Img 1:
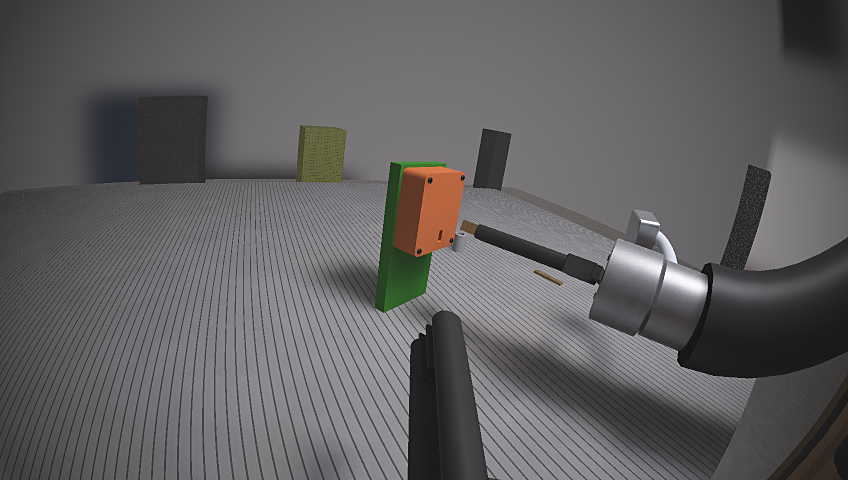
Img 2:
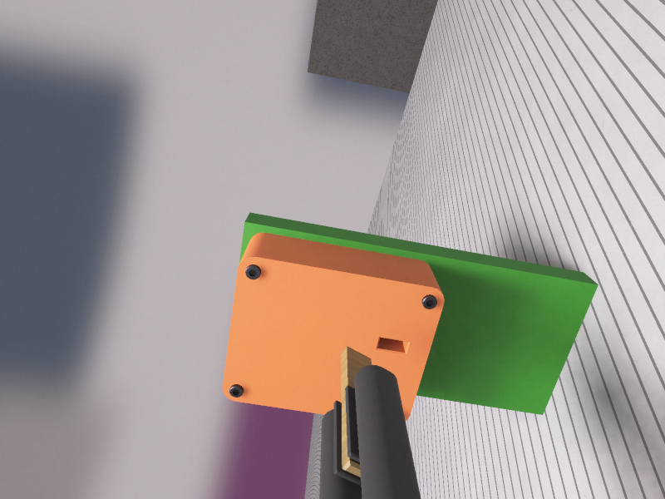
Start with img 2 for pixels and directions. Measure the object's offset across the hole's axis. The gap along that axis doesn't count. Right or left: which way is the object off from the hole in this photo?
It's off to the left.
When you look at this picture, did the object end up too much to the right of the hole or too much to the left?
left
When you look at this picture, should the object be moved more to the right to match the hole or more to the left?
right
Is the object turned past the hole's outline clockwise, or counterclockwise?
clockwise
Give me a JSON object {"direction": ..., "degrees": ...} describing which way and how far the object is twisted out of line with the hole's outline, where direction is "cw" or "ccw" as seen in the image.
{"direction": "cw", "degrees": 21}
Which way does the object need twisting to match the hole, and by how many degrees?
Counterclockwise, 21°
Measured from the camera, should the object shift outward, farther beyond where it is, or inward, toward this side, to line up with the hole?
Outward
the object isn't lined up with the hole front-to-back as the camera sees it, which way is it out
forward, toward the camera
